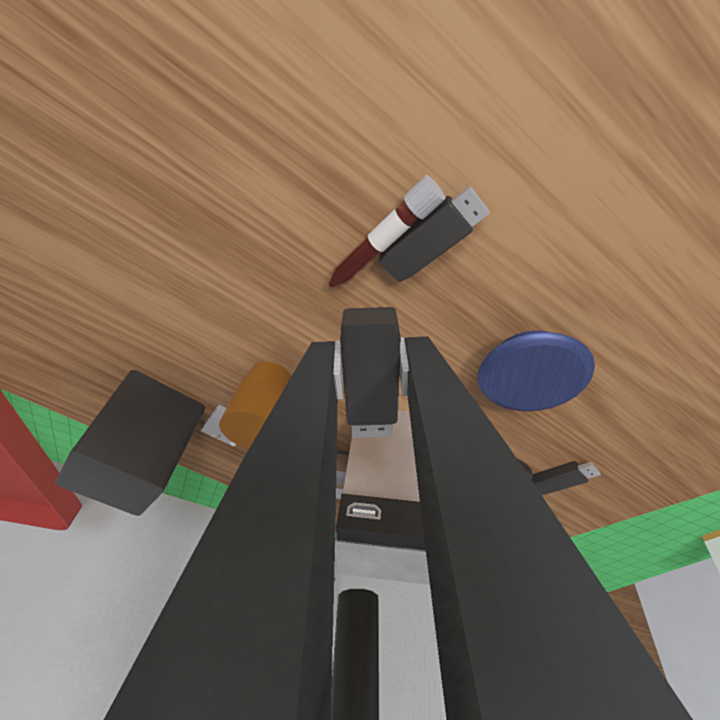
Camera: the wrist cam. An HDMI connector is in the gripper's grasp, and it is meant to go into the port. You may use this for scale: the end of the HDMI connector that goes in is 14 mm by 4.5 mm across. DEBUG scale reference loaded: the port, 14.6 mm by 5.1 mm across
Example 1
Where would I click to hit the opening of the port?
(364, 510)

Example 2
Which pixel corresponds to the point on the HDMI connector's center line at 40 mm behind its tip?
(370, 342)

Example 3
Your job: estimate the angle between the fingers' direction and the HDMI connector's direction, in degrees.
90°

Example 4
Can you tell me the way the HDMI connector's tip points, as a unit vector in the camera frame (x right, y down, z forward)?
[0.03, 0.77, 0.64]

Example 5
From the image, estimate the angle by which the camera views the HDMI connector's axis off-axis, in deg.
40°

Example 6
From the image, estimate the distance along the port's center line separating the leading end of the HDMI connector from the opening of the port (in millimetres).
78.4 mm

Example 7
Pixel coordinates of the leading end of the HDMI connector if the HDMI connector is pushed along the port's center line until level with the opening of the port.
(369, 530)

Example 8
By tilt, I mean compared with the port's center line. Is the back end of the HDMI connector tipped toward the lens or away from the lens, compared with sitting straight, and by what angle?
Away from the lens, 4°

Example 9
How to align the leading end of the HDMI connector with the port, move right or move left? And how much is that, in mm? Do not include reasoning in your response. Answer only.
left, 2.8 mm

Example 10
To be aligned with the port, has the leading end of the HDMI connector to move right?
no

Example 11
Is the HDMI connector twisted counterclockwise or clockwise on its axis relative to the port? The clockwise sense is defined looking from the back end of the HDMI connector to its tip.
counterclockwise

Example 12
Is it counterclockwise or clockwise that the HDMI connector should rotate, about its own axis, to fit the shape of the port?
clockwise

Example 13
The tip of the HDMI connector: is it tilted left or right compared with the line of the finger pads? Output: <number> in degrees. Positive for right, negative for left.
-1

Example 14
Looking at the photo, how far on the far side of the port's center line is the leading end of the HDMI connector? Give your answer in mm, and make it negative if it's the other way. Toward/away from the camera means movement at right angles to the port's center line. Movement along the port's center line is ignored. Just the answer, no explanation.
-10.2

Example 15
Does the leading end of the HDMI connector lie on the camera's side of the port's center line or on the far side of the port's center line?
camera's side

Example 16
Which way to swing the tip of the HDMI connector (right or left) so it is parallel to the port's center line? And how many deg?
left, 2°

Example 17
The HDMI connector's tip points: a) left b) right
b
